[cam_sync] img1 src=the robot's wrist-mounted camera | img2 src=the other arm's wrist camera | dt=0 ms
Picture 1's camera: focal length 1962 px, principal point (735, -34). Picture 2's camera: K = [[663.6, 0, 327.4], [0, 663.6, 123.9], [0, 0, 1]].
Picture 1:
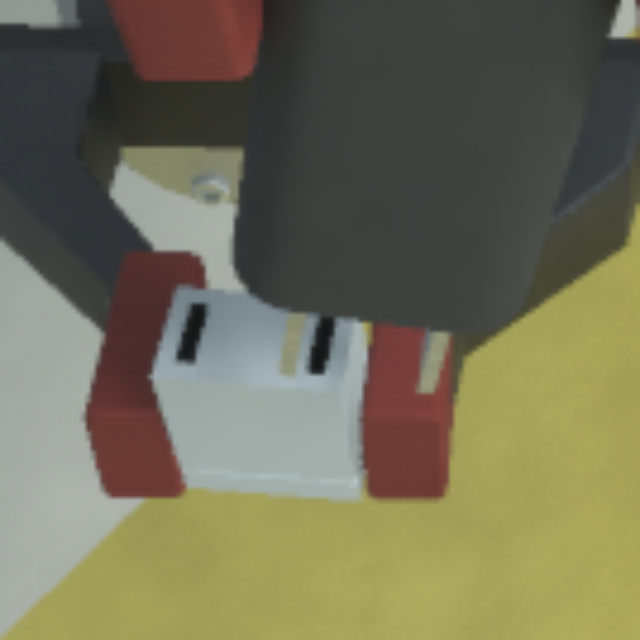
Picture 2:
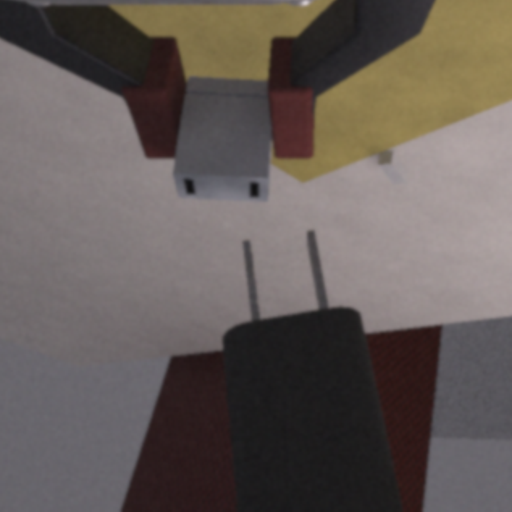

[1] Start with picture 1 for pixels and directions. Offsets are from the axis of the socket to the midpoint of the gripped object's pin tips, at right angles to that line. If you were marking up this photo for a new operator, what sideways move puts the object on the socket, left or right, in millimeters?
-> Left, 9.0 mm

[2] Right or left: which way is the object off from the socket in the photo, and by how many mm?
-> Right, 9.0 mm

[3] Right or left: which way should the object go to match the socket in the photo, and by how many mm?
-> Left, 9.0 mm

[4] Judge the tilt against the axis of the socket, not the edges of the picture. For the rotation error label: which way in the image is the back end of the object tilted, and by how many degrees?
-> Right, 11°

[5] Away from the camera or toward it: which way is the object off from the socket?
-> toward

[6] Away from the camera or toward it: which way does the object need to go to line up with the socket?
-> away
